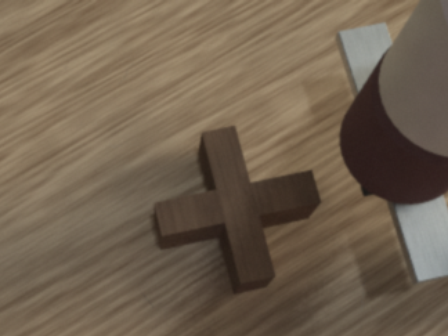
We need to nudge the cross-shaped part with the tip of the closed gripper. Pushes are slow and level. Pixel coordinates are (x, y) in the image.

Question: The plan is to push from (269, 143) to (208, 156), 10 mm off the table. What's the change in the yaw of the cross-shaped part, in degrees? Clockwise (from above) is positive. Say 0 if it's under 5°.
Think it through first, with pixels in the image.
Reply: In the image, it goes mostly left.
The center of mass is at (234, 211).
The push's line passes above the center of mass.
Pushing left, above the center of mass, turns it counterclockwise.
Answer: -20
